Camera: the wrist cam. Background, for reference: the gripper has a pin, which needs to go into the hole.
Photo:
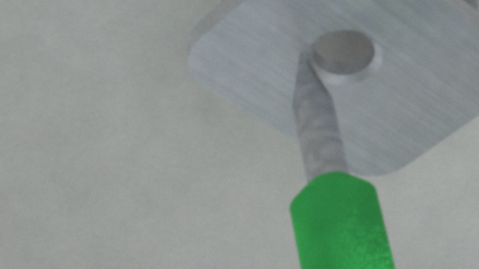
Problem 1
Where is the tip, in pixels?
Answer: (302, 55)
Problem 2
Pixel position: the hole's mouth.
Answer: (344, 57)
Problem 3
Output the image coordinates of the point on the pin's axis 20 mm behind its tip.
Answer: (337, 219)
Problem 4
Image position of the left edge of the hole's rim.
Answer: (313, 59)
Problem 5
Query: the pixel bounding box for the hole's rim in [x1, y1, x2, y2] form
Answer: [313, 34, 375, 79]
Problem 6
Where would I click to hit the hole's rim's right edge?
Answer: (375, 56)
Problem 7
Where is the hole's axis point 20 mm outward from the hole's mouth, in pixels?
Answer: (355, 204)
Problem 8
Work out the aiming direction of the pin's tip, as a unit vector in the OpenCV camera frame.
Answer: [-0.25, -0.79, 0.56]
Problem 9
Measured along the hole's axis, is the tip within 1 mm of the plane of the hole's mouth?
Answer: yes
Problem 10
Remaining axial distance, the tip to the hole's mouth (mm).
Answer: 0.2 mm
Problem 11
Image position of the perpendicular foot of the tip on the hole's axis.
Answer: (344, 59)
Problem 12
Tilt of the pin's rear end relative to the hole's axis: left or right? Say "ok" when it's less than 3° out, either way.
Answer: right
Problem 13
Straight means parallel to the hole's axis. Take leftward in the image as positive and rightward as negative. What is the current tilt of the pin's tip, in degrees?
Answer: 7°
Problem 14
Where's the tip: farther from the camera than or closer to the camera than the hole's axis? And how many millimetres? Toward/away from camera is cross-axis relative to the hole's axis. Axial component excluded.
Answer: closer, 0.8 mm
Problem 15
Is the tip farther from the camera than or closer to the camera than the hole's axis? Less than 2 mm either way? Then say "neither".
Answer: neither
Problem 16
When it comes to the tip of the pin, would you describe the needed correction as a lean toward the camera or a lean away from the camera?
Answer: Away
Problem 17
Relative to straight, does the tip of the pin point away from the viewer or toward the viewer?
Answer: toward
